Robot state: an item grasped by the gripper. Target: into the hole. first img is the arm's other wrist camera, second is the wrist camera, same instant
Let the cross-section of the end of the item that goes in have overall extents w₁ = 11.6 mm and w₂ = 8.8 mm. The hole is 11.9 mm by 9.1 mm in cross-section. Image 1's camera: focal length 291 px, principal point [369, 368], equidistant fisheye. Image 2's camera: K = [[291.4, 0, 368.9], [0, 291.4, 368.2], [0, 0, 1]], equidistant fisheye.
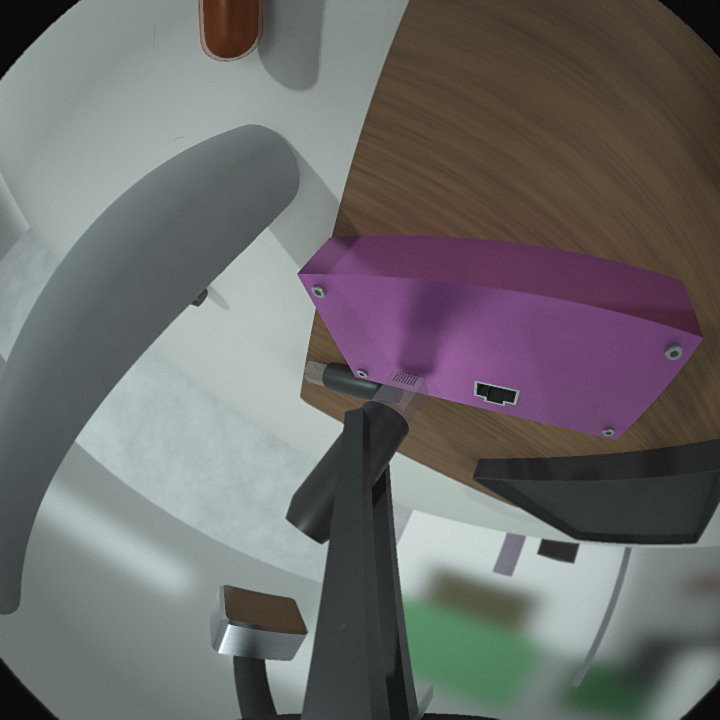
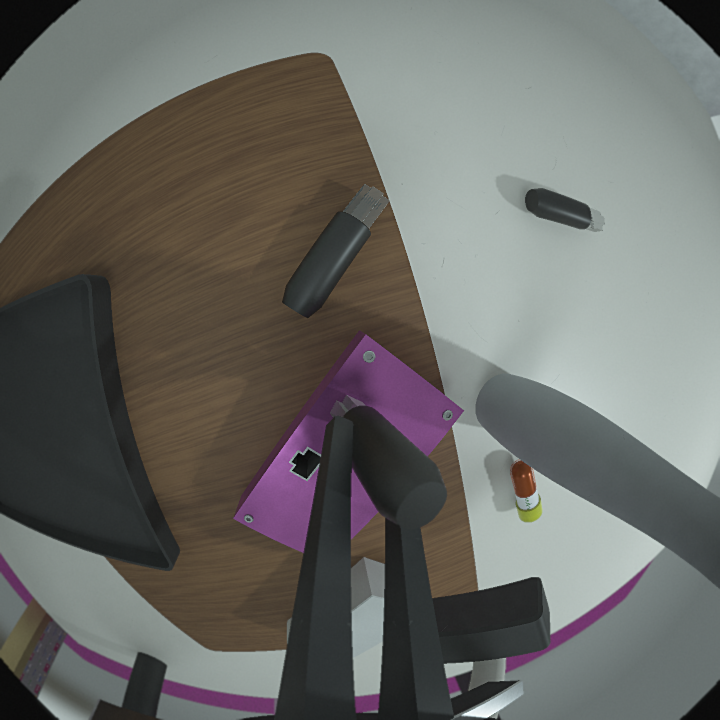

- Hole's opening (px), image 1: [495, 393]
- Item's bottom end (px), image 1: [411, 381]
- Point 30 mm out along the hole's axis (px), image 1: [465, 491]
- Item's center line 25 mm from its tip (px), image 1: [367, 443]
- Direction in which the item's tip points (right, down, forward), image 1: [0.54, -0.68, 0.49]
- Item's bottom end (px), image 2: [346, 412]
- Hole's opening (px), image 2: [307, 464]
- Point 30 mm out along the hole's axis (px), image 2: [304, 514]
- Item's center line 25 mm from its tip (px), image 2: [370, 442]
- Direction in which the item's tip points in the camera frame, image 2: [-0.34, -0.21, 0.92]
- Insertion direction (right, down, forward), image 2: [-0.16, -0.21, 0.96]
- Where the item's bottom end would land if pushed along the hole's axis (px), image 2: [345, 410]
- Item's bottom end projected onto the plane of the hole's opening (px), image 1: [413, 375]

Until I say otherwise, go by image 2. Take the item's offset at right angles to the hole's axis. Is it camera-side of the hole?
Yes.

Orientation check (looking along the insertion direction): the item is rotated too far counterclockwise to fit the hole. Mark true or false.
True

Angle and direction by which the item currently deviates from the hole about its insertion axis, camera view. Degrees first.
7° counterclockwise

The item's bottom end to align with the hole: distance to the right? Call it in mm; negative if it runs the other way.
-15.3

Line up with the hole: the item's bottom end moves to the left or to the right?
Left

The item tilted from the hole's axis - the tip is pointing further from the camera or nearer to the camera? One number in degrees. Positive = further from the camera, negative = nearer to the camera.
0

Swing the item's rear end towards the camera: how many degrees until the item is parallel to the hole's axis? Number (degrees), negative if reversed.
0

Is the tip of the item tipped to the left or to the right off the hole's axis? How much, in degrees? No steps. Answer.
10° left

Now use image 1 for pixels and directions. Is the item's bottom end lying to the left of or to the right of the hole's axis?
Left

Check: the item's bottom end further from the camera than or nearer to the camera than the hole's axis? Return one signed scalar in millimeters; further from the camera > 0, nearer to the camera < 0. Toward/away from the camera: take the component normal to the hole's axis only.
+6.7

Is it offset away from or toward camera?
Away

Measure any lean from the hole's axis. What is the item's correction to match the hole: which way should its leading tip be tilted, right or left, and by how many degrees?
Left, 8 degrees

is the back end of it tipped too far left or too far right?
left
